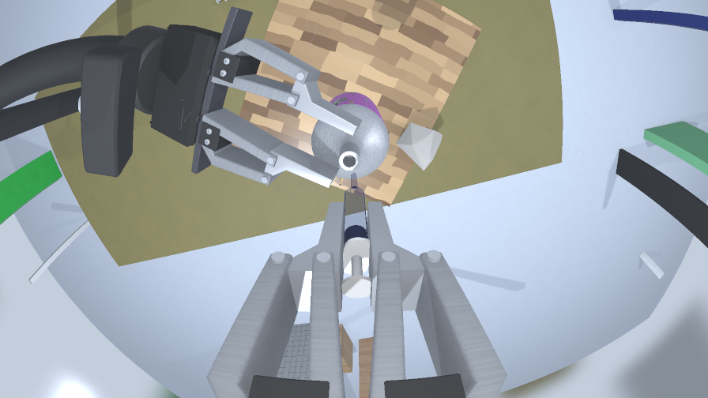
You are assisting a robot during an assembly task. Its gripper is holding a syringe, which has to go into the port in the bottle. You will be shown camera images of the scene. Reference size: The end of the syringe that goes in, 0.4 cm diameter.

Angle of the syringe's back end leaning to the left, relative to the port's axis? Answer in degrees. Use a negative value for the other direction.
-1

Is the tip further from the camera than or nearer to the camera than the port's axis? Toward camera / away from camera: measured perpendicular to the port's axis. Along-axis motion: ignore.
Further

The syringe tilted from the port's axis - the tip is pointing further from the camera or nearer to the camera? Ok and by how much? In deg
Nearer, 8 degrees

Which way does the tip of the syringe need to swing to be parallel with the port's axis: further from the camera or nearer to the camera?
Further
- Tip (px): [353, 175]
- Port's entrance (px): [349, 161]
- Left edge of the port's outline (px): [342, 161]
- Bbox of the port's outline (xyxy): [342, 155, 355, 167]
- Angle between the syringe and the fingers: 7 degrees
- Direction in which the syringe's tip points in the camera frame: [-0.02, -0.61, 0.79]
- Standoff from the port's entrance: 1.4 mm
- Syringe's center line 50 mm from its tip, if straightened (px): [353, 221]
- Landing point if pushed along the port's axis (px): [353, 174]
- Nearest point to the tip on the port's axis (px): [349, 162]
